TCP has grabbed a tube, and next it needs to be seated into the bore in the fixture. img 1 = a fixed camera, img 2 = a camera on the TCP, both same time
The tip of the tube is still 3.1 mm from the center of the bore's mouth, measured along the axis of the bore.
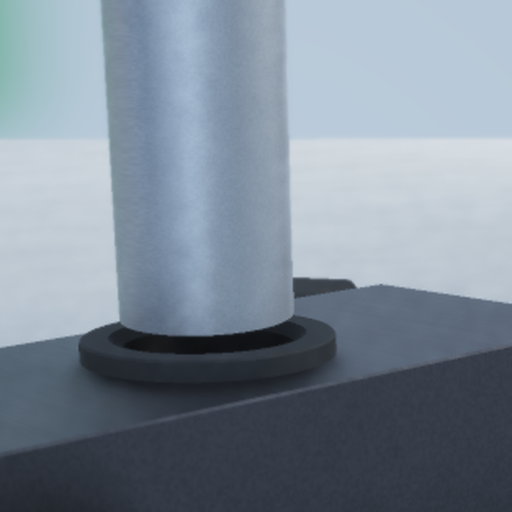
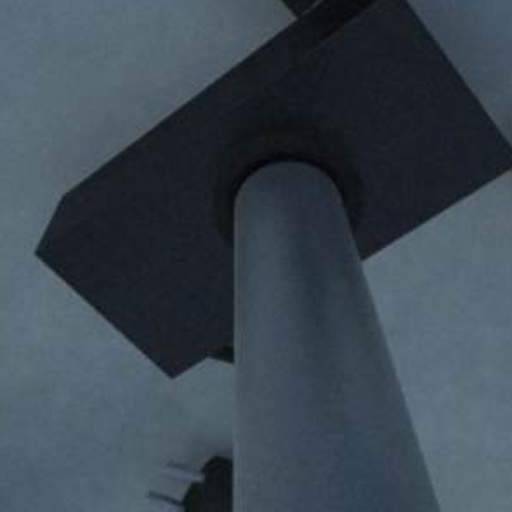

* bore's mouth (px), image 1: [207, 333]
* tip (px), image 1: [206, 314]
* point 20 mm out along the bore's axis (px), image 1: [202, 209]
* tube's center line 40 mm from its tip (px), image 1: [195, 60]
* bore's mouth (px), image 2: [287, 204]
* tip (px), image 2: [287, 210]
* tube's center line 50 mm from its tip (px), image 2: [308, 342]
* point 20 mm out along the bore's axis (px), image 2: [292, 248]
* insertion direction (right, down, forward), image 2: [0.01, -0.38, 0.93]
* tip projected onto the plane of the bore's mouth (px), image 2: [287, 204]
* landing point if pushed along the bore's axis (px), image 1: [206, 333]

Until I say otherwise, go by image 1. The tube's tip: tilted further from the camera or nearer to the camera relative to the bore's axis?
further

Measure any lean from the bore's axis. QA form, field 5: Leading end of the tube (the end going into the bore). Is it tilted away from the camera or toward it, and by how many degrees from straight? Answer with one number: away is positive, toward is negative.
3°
